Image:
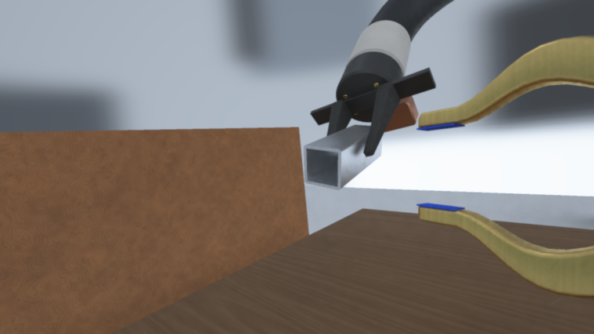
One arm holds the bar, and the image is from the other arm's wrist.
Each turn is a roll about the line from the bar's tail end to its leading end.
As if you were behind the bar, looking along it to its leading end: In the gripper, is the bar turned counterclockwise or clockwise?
counterclockwise
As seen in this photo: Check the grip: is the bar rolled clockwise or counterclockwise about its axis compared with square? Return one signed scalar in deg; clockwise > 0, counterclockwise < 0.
19
